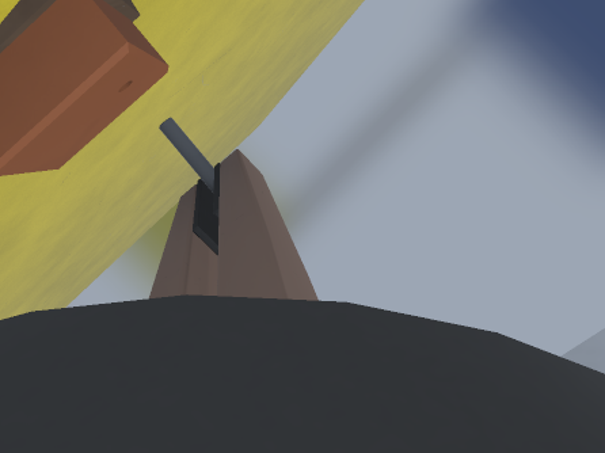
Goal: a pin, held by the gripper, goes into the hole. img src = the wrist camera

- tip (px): (164, 122)
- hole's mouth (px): (125, 86)
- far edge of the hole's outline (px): (126, 88)
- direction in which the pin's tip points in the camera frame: [-0.64, -0.77, 0.02]
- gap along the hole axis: 14 mm
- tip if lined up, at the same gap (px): (159, 127)
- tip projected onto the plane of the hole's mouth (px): (129, 80)
